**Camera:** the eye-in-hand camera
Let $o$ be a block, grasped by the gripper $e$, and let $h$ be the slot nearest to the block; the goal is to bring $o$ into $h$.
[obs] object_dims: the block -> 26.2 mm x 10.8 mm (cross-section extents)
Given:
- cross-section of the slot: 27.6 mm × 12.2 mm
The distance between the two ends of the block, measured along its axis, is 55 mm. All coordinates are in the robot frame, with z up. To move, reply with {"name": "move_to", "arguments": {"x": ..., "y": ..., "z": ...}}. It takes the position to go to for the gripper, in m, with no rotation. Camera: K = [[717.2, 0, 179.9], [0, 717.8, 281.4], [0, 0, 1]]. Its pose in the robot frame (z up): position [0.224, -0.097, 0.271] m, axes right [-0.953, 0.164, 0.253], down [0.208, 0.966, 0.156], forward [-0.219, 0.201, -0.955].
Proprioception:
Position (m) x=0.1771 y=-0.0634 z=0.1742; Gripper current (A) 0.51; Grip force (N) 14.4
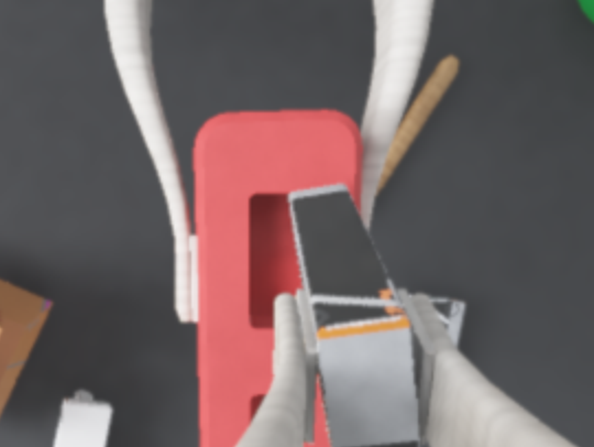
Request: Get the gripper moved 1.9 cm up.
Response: {"name": "move_to", "arguments": {"x": 0.1771, "y": -0.0634, "z": 0.1932}}
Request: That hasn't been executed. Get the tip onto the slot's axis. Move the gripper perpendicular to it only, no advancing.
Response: {"name": "move_to", "arguments": {"x": 0.1856, "y": -0.0622, "z": 0.1717}}
